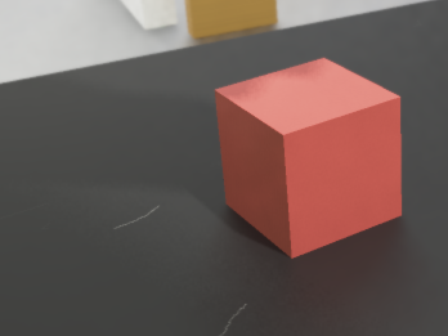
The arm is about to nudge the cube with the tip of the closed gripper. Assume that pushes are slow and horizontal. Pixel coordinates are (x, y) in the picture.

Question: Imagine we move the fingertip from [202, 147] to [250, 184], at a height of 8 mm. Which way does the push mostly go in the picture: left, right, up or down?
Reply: right

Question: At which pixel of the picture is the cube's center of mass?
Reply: [308, 153]

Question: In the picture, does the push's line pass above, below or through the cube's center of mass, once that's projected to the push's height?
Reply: Below it

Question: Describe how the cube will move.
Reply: It slides, and turns counterclockwise by about 30° (seen from above).
